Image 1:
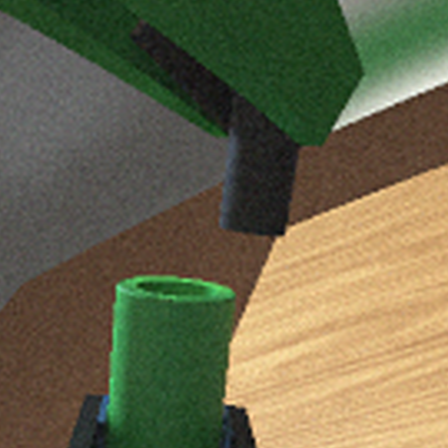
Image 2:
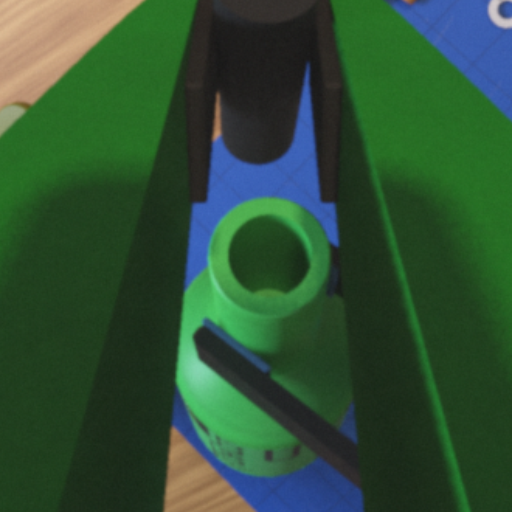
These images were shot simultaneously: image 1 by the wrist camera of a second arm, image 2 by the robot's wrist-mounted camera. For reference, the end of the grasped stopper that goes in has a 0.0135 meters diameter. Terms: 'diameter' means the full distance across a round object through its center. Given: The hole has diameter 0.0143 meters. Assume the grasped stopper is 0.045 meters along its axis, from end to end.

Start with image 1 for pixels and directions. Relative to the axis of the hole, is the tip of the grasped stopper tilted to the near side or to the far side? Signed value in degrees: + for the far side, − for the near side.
1
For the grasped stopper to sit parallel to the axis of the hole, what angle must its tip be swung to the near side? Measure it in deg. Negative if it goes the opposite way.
1
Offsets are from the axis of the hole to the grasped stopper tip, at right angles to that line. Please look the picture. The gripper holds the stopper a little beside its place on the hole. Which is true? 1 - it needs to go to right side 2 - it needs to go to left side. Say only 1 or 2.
2
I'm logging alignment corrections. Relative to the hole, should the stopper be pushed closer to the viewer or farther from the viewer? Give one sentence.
It should be pushed closer to the viewer.
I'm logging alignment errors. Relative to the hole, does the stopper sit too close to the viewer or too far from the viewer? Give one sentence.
It sits too far from the viewer.
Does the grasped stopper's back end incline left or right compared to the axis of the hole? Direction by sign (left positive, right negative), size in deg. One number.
-1
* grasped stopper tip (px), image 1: (252, 230)
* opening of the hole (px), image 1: (176, 288)
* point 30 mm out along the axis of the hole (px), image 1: (193, 115)
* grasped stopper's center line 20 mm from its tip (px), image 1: (266, 125)
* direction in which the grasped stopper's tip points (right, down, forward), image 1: [-0.12, 0.93, 0.35]
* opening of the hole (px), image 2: (269, 254)
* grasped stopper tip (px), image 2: (257, 130)
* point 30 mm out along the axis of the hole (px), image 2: (271, 185)
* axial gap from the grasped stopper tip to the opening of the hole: 10 mm
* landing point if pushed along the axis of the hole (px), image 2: (258, 155)
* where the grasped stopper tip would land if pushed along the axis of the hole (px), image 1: (246, 281)
